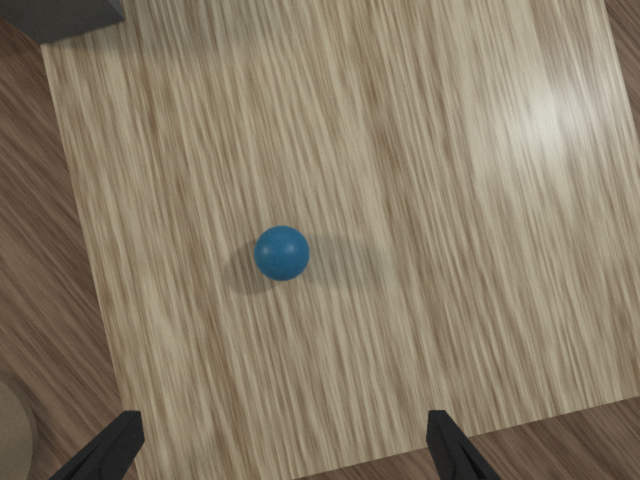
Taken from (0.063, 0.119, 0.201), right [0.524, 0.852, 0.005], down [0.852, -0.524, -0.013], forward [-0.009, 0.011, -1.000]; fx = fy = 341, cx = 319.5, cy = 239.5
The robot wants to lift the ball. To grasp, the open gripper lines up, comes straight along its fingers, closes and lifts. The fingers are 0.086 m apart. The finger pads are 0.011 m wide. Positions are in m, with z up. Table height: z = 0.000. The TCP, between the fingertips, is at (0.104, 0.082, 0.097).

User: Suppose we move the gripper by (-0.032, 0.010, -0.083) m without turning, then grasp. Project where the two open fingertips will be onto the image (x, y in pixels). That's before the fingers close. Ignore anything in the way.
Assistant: (206, 285) and (363, 285)

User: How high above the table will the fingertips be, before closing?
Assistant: 0.014 m

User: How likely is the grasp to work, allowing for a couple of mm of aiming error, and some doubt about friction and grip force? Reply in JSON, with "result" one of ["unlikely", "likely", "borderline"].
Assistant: {"result": "unlikely"}
